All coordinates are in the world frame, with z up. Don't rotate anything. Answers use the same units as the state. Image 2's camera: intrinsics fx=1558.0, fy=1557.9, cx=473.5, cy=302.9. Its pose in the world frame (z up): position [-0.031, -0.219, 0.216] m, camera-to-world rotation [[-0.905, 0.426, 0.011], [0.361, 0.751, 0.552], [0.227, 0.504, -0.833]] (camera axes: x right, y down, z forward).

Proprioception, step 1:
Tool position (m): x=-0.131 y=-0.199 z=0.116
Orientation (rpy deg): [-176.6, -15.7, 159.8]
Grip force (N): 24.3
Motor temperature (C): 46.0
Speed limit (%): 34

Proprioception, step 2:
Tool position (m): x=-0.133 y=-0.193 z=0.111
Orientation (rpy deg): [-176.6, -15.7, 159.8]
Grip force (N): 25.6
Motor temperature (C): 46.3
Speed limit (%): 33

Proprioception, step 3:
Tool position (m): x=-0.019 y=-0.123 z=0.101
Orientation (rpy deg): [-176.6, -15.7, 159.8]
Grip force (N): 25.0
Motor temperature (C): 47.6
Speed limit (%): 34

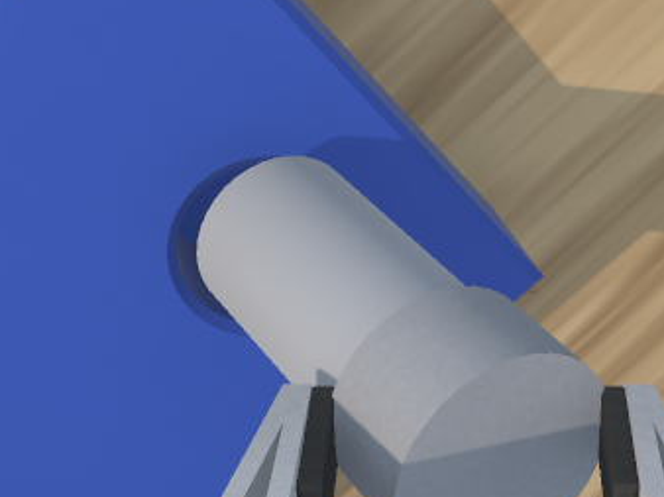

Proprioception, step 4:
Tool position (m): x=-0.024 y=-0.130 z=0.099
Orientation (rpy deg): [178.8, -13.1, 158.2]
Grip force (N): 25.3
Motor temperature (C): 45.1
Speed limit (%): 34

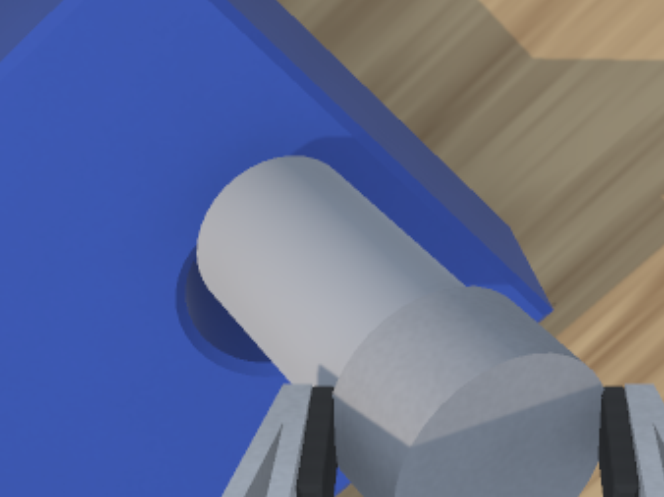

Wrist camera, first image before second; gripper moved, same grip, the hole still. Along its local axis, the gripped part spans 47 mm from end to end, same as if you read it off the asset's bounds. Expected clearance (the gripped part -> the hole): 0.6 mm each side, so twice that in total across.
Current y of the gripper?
-0.130
